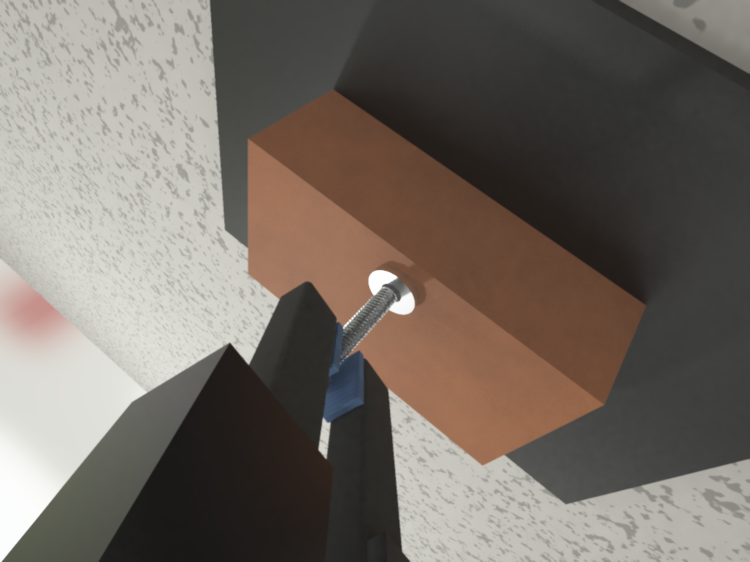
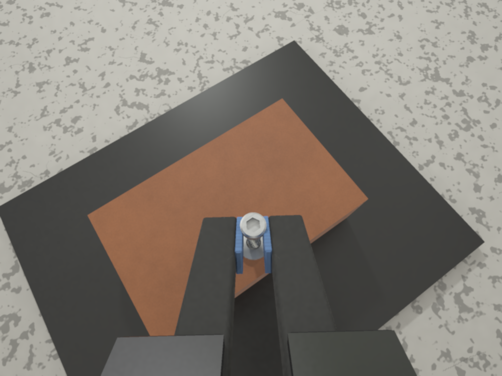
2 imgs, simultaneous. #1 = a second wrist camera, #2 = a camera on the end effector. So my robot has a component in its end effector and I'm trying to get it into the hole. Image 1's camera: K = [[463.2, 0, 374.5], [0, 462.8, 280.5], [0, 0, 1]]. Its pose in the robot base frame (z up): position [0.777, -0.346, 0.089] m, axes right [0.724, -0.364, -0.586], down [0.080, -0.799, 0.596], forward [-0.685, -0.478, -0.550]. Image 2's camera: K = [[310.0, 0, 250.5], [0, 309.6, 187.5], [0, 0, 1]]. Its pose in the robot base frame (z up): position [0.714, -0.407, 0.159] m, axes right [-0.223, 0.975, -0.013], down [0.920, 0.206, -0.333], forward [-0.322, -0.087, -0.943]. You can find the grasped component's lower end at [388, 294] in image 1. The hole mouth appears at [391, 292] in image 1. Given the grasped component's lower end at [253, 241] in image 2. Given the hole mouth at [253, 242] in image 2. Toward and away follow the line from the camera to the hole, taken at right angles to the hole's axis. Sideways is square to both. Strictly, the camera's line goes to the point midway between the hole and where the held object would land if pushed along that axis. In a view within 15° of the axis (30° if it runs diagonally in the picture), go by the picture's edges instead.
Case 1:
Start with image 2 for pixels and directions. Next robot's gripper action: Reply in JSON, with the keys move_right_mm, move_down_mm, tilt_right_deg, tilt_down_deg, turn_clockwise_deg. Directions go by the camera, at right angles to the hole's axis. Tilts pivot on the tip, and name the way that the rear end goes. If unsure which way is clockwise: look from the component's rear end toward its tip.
{"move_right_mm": -0.2, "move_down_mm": 0.0, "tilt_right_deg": 0, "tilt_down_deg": 0, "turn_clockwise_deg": 0}
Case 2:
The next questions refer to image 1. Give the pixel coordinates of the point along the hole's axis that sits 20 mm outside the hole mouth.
[347, 339]
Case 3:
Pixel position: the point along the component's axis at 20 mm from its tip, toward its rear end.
[344, 342]
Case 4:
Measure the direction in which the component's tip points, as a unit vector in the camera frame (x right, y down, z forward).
[0.59, -0.60, 0.55]
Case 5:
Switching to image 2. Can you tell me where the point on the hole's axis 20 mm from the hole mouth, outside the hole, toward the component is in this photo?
[253, 233]
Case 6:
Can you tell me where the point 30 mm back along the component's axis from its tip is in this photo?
[253, 227]
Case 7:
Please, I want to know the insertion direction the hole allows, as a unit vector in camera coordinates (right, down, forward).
[0.01, 0.33, 0.94]
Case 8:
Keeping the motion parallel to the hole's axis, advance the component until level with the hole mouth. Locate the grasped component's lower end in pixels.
[253, 242]
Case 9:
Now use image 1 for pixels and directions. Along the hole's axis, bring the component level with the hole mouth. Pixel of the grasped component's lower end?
[390, 292]
